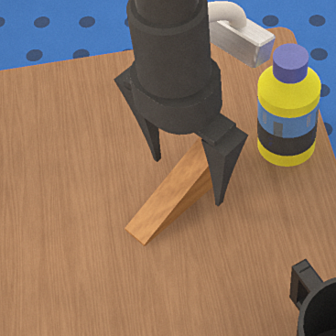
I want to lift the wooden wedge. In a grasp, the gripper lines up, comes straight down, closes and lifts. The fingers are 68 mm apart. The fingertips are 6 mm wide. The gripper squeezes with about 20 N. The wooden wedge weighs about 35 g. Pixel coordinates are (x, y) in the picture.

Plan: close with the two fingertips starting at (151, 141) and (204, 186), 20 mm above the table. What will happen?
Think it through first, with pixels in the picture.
Way in: clear.
The fingers overlap it by 11 mm from their tips.
Width at the pads: 23 mm
Once gripped, the pads press on it head-on.
Weight: about 35 g
Center of mass: (190, 178), 1 mm horizontally from the middle of where it's gripped
The pads can hold that.
Answer: It's held firmly, and lifts cleanly.
